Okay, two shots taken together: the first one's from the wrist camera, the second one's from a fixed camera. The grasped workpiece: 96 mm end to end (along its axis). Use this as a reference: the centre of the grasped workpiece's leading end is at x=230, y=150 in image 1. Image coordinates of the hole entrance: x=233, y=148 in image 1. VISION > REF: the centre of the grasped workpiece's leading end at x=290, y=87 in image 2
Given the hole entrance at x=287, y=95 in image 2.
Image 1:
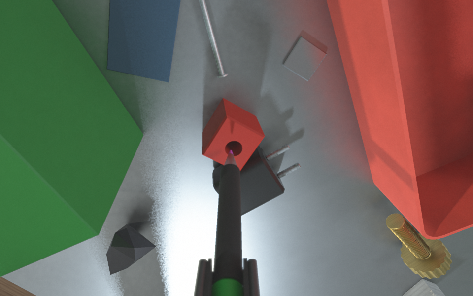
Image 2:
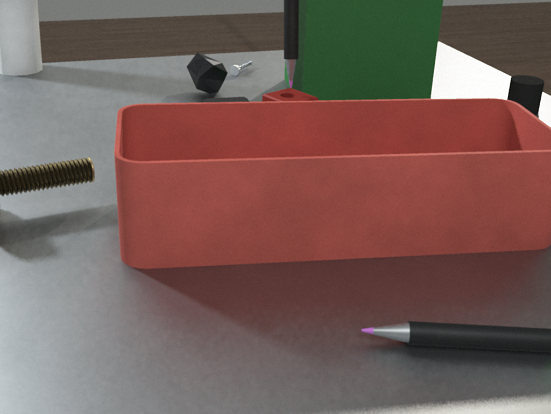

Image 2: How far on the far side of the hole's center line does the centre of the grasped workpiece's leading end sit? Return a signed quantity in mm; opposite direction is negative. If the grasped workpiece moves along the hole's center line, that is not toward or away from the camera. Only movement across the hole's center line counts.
1.9

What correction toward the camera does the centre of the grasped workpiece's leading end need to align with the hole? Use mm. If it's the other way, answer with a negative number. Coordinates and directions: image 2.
1.9

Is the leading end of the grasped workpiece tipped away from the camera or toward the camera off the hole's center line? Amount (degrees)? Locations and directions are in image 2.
Toward, 6.3°

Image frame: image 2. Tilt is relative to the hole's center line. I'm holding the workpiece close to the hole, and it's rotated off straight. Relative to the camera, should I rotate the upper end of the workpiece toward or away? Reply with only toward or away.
toward

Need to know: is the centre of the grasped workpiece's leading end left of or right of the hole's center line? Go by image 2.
Right

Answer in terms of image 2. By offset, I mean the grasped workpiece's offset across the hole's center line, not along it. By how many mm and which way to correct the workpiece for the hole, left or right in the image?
2.1 mm left

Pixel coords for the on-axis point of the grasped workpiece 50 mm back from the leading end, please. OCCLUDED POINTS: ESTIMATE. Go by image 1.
x=229, y=209

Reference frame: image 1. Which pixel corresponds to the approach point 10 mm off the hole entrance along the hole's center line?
x=235, y=156

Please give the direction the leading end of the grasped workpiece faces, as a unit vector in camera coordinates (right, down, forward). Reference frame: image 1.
[0.00, -0.52, 0.85]

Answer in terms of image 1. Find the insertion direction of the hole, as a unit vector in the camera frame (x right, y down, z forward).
[-0.10, -0.46, 0.88]

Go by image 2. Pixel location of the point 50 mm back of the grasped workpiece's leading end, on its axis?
x=291, y=17

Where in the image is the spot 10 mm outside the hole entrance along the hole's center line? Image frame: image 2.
x=288, y=82

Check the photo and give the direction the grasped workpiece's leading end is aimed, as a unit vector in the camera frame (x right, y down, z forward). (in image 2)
[0.00, 0.94, 0.33]

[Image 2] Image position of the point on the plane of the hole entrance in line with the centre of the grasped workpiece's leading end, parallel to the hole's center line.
x=290, y=94

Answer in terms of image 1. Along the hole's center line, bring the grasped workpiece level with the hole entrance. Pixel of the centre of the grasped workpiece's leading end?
x=230, y=146
